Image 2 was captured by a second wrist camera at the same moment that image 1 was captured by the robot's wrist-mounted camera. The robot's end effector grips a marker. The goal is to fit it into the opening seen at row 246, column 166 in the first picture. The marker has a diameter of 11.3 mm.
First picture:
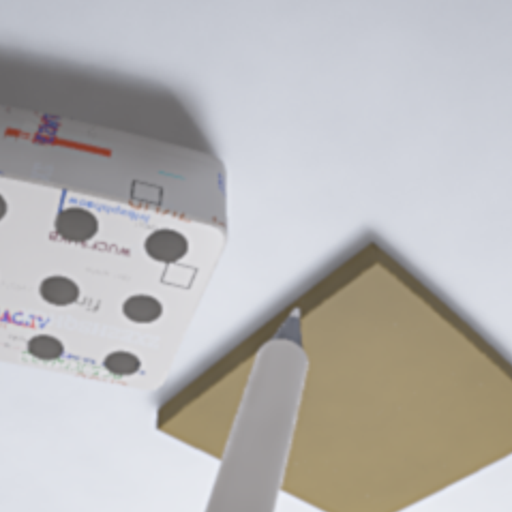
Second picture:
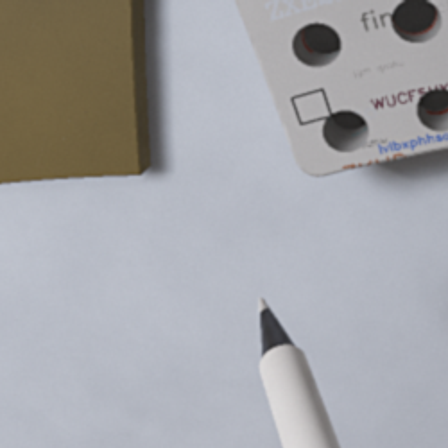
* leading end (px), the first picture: (296, 309)
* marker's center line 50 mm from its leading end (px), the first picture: (265, 420)
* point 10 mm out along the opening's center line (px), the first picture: (164, 266)
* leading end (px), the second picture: (260, 298)
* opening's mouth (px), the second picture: (345, 131)
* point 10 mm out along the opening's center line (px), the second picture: (343, 140)
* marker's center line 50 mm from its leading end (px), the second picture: (307, 434)
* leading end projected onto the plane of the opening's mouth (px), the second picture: (285, 229)
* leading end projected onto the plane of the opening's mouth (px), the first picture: (284, 205)

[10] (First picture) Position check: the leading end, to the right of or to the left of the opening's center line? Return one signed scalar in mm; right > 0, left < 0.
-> 35.1

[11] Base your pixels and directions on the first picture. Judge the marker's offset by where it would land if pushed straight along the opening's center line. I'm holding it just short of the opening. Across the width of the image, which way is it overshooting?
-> To the right.

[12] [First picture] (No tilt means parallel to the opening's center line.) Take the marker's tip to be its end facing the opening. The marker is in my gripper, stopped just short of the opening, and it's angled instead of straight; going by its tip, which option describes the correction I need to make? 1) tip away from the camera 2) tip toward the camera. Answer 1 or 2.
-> 2

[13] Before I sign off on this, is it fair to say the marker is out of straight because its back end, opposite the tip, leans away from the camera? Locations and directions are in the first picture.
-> No

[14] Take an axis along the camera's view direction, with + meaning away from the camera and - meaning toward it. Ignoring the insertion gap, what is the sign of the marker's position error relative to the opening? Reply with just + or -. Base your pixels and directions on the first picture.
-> -

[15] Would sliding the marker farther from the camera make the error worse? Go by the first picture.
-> No

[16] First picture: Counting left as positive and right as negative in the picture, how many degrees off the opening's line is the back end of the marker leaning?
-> 12°

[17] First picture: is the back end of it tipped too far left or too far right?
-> left
